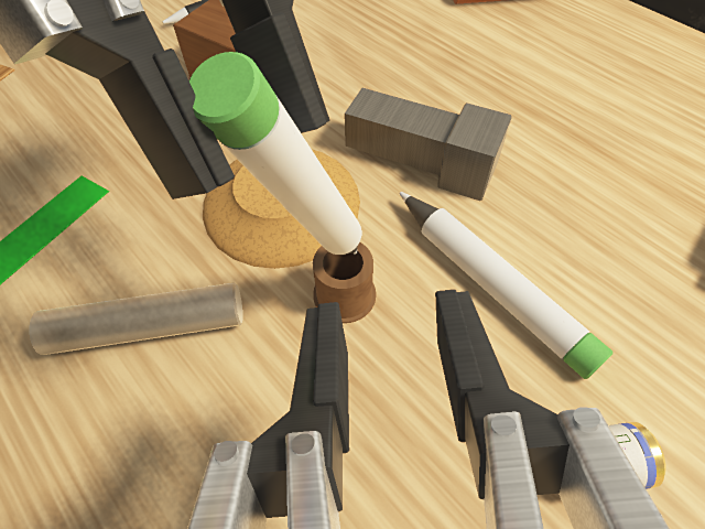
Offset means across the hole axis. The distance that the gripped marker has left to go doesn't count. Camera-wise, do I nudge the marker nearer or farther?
nearer
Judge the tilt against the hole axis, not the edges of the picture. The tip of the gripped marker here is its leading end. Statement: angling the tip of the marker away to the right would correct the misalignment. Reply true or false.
false
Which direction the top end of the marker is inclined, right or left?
It is inclined to the left.
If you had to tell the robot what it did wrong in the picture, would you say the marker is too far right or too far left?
I'd say it's too far right.
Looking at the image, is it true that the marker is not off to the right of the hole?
No
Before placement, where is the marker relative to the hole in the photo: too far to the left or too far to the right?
It's too far to the right.
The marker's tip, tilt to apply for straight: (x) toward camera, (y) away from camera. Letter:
x
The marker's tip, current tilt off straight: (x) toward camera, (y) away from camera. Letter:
y
